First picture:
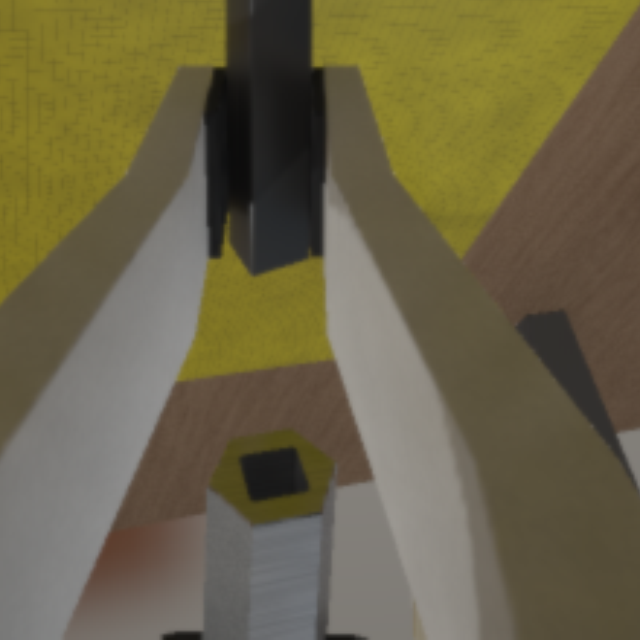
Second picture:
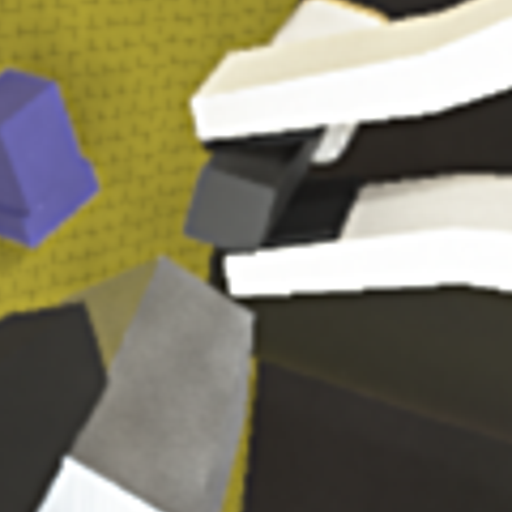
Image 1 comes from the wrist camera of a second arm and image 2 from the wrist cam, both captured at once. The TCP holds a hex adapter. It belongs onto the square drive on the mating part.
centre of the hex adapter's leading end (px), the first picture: (273, 473)
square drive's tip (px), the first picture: (268, 249)
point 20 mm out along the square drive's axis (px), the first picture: (268, 358)
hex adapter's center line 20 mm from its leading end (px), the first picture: (269, 579)
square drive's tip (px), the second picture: (228, 212)
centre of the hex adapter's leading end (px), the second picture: (155, 356)
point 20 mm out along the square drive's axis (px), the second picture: (188, 273)
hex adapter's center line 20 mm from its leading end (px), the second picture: (122, 436)
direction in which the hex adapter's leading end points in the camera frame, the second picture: [-0.11, -0.25, 0.96]
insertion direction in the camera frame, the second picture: [0.01, -0.30, 0.96]
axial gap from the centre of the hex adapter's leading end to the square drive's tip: 41 mm
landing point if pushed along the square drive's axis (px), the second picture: (243, 217)
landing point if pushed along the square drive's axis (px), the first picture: (274, 256)
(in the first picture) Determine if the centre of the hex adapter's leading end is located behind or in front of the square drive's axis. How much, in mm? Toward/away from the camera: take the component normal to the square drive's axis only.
2 mm in front
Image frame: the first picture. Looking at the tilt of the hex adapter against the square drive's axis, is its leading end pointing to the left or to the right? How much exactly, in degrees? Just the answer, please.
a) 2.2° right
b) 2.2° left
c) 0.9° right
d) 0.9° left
a
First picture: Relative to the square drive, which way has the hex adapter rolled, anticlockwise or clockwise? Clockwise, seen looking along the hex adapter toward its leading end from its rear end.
anticlockwise
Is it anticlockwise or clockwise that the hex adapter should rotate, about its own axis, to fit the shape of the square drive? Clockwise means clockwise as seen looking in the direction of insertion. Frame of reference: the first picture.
clockwise
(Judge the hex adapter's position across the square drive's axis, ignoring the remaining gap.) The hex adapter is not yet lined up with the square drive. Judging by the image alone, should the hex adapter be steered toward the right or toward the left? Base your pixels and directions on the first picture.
Toward the left
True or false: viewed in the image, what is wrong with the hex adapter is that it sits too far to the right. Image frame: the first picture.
True
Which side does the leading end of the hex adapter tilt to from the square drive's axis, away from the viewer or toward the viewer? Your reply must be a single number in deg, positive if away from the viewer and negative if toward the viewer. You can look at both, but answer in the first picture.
6.9
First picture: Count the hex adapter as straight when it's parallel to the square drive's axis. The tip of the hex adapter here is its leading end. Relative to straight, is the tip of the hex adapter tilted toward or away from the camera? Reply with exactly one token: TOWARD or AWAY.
AWAY
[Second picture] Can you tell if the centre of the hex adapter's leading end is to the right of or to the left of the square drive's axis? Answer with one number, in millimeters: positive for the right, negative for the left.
2
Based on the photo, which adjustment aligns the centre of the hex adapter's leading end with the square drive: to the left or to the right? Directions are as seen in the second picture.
left
